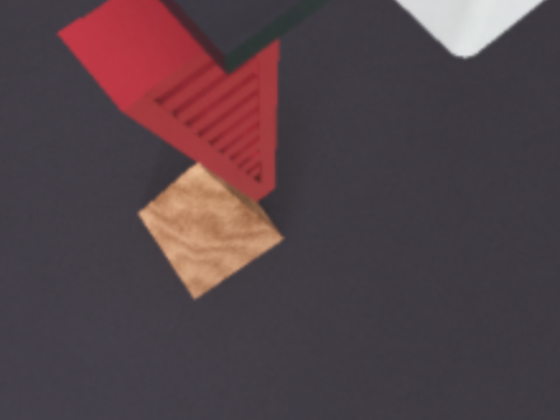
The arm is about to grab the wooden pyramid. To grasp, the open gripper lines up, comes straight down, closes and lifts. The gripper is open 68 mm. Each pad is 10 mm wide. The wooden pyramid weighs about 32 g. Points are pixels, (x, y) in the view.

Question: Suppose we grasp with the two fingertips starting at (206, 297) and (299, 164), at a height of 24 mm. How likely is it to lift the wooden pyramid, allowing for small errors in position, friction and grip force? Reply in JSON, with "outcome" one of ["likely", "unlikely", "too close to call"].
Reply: {"outcome": "unlikely"}
